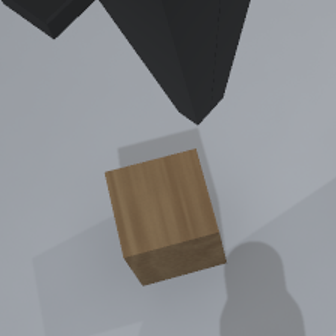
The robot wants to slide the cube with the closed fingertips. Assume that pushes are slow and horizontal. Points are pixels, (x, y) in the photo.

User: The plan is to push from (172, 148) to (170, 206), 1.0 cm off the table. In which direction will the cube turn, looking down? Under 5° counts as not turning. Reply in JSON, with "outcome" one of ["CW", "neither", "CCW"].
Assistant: {"outcome": "neither"}
